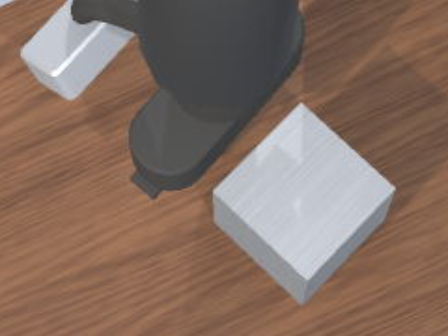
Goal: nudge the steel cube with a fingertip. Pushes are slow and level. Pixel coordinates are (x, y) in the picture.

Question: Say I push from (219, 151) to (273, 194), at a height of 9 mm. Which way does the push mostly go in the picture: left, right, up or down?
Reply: right

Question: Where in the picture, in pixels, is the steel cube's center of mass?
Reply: (301, 205)

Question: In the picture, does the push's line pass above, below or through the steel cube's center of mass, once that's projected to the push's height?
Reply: Through it

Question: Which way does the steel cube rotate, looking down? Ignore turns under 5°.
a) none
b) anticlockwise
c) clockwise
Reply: a
